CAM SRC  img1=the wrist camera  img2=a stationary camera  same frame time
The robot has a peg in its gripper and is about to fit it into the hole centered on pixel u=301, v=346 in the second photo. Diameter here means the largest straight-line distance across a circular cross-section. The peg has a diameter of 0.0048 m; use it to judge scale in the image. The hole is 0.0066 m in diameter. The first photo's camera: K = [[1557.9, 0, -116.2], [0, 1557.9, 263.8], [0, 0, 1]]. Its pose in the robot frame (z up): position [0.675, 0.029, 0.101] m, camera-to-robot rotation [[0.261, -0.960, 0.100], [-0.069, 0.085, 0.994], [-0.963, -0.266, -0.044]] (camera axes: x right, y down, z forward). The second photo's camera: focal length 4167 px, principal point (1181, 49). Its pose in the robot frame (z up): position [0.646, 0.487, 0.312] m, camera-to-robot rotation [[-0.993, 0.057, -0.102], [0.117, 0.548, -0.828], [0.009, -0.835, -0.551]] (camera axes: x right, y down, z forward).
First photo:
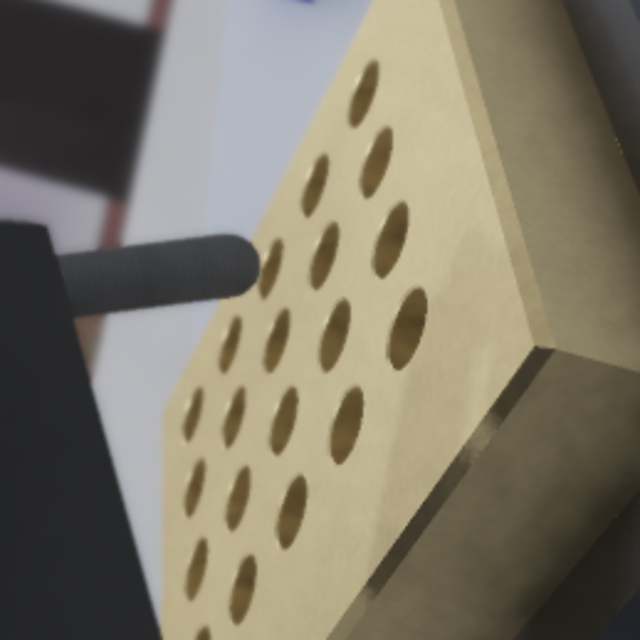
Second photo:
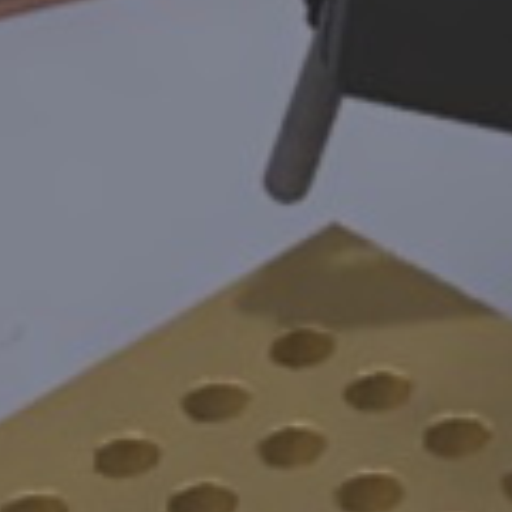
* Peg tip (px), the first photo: (257, 261)
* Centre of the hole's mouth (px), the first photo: (405, 328)
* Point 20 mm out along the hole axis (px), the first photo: (159, 259)
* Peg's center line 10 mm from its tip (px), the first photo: (128, 278)
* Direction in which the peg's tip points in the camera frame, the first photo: [0.98, -0.12, 0.18]
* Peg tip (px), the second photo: (280, 199)
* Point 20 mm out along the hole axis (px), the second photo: (279, 184)
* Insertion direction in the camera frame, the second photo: [-0.01, 0.83, 0.55]
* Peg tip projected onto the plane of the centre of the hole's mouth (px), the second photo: (295, 313)
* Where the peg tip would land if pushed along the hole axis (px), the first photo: (439, 312)

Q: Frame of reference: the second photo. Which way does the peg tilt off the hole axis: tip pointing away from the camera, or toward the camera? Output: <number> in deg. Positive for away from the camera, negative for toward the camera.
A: -3

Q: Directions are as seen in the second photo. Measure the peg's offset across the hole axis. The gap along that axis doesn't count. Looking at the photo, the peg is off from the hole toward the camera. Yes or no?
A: No

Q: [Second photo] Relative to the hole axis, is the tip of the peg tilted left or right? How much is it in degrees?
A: 23° left

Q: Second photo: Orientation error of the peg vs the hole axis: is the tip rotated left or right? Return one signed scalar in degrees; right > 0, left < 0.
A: -23
